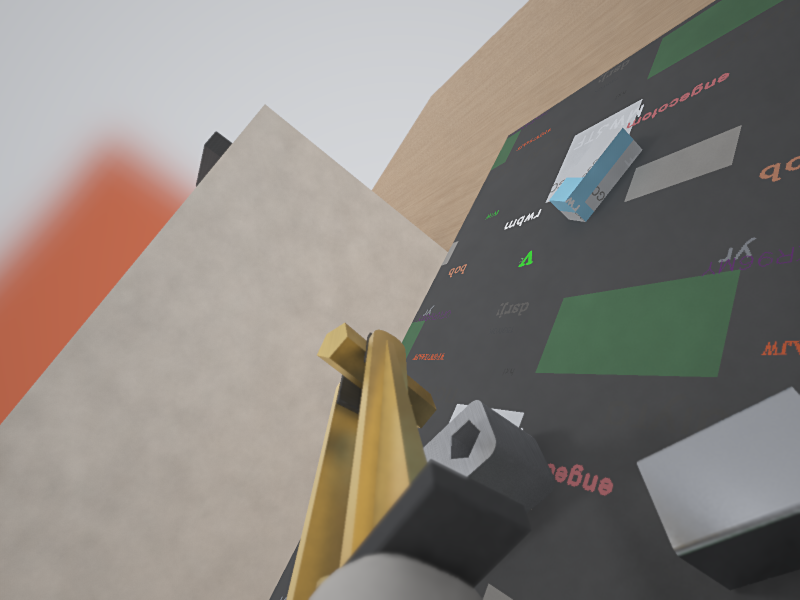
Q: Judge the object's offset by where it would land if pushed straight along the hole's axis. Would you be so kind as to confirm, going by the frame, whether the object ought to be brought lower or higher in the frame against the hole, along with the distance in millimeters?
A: Lower, 0.9 mm
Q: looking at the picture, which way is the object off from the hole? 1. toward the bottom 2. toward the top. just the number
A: 2
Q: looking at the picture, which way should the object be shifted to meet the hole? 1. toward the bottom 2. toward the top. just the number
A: 1
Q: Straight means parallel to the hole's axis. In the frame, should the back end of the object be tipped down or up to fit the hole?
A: down
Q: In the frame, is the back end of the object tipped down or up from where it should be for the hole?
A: up
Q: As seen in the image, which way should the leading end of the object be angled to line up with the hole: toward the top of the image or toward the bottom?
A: top
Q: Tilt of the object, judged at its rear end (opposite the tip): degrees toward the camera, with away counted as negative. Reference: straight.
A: 10°
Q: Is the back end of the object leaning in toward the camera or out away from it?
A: toward
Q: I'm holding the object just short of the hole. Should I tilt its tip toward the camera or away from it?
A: Toward the camera.
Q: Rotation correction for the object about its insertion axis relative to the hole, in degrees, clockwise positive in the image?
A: -16
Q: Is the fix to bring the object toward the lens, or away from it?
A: Toward the lens, 1.8 mm.
